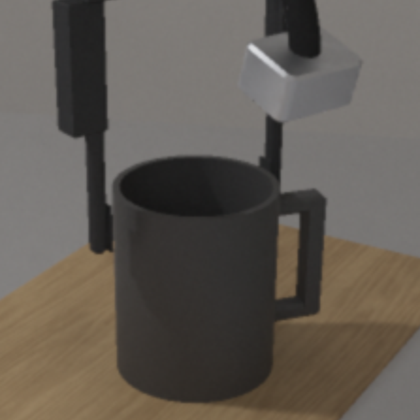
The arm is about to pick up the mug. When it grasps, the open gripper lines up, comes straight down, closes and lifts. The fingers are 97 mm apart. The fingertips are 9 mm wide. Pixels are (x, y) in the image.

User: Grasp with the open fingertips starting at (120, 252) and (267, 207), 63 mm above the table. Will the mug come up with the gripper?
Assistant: No.
